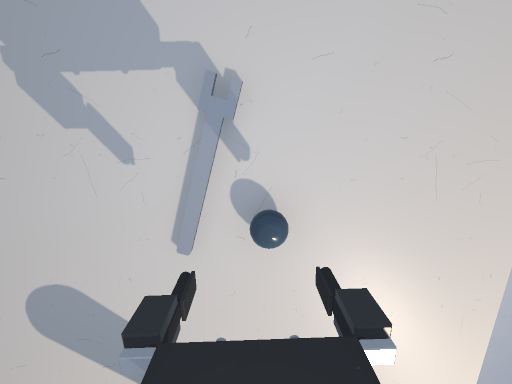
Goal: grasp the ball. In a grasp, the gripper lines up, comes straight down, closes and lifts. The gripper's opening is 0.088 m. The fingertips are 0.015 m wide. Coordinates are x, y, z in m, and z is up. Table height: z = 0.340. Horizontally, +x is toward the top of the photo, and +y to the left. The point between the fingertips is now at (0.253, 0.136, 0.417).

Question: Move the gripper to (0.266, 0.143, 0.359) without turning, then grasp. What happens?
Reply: It's held firmly, and lifts cleanly.

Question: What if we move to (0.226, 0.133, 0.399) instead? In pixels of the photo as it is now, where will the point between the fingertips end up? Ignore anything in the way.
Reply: (259, 292)

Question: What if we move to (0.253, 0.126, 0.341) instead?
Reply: (264, 234)
